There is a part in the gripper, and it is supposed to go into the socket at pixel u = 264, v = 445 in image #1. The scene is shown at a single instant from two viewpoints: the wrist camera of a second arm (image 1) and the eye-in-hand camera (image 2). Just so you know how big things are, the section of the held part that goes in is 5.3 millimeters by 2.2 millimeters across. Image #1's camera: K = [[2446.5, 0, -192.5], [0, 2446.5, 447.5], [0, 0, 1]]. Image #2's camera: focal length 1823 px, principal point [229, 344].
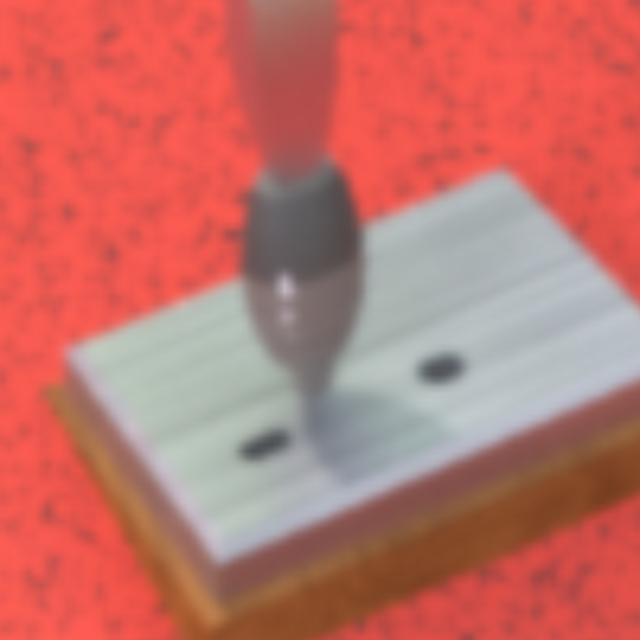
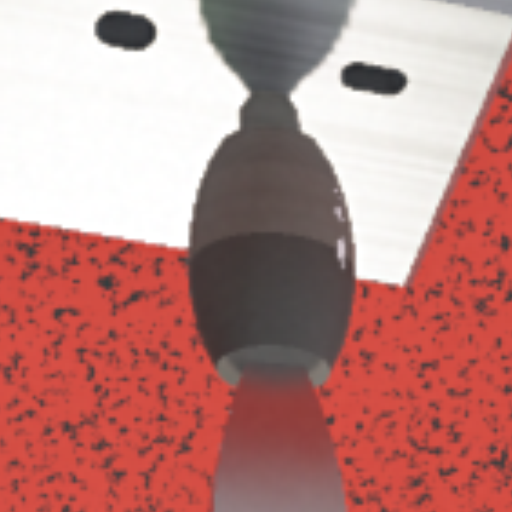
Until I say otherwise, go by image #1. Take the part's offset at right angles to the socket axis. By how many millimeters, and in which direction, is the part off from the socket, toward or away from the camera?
7.7 mm away from the camera

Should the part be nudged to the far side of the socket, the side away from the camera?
No

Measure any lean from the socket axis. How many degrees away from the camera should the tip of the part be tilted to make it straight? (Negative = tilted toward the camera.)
9°

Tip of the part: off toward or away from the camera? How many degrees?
Toward, 9°
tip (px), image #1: [314, 391]
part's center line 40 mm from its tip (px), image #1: [286, 71]
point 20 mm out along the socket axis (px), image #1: [272, 315]
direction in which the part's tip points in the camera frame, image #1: [0.20, 0.76, 0.62]
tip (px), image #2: [269, 97]
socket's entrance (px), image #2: [373, 79]
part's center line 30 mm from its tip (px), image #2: [273, 392]
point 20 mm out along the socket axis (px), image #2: [397, 232]
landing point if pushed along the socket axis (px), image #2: [268, 95]
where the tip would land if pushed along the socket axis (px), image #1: [314, 393]

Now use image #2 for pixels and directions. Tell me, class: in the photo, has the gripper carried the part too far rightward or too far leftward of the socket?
It has carried it too far leftward.
